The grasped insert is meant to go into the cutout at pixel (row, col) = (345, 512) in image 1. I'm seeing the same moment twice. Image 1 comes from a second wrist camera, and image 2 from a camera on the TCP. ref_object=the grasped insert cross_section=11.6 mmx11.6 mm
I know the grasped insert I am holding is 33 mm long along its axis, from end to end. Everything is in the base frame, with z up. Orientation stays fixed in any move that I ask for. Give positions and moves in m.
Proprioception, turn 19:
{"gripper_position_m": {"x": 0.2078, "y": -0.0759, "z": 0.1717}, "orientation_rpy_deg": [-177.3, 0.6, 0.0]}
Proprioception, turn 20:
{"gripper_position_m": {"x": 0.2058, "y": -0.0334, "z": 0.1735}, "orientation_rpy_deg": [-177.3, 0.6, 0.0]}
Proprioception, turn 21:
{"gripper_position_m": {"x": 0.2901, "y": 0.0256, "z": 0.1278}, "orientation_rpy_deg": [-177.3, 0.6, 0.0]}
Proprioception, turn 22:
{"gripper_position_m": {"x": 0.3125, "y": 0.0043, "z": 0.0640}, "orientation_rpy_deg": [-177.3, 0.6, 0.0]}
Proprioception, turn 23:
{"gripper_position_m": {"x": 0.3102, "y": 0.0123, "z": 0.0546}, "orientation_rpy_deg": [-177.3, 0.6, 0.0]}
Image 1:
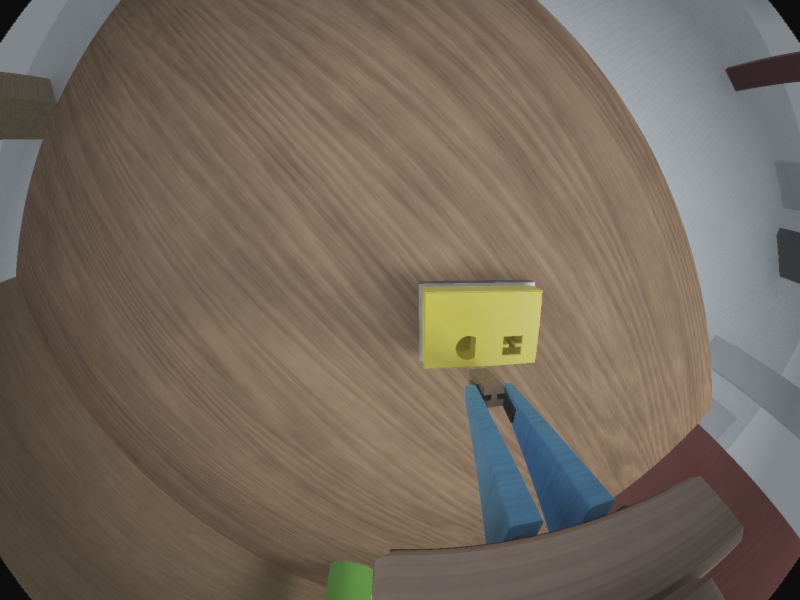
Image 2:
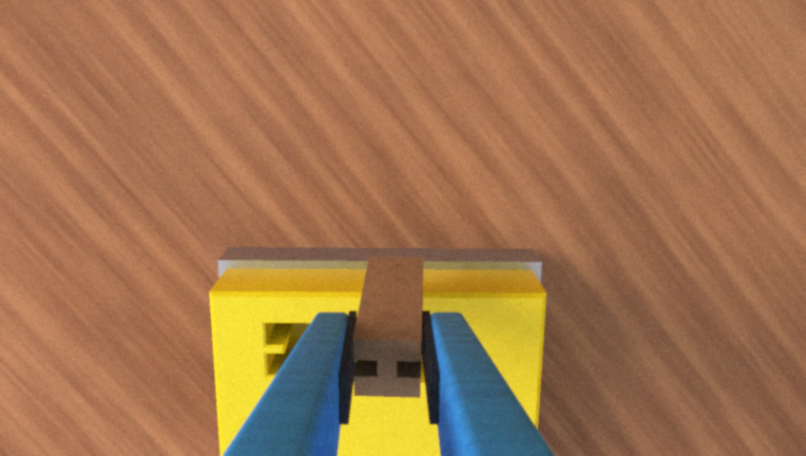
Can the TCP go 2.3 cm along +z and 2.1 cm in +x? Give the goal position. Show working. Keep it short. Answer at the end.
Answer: Now at {"x": 0.3102, "y": 0.0123, "z": 0.0546}
Move by {"x": 0.0210, "y": 0.0000, "z": 0.0230}
x: 0.3102 + 0.0210 = 0.3312
y: 0.0123 + 0.0000 = 0.0123
z: 0.0546 + 0.0230 = 0.0776
Final answer: {"x": 0.3312, "y": 0.0123, "z": 0.0776}

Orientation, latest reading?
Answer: [-177.3, 0.6, 0.0]
